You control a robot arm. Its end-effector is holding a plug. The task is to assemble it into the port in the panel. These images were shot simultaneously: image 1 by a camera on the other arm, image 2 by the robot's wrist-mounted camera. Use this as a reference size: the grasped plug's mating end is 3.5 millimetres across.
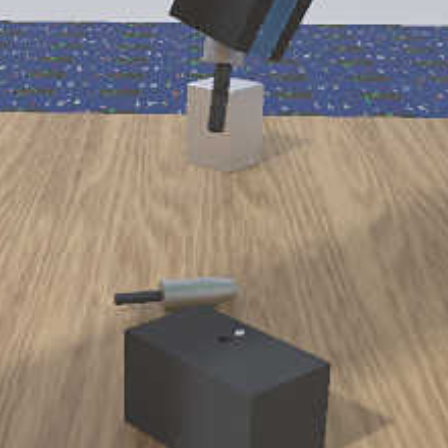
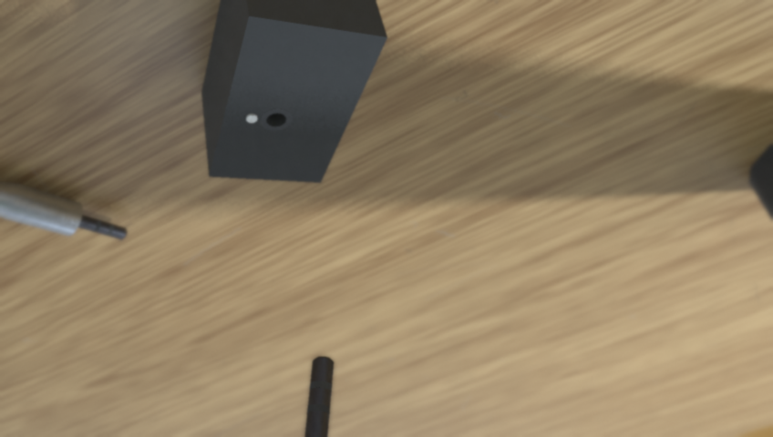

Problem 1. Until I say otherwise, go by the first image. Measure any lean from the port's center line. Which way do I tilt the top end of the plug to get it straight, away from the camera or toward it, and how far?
Toward the camera, 13.2 degrees

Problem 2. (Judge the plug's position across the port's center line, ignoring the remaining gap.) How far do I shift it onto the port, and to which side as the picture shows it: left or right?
4 mm to the right

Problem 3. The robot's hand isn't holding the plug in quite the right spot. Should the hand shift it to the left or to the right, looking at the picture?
It should shift it to the right.

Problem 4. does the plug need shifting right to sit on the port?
yes

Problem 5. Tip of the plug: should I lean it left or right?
Right.
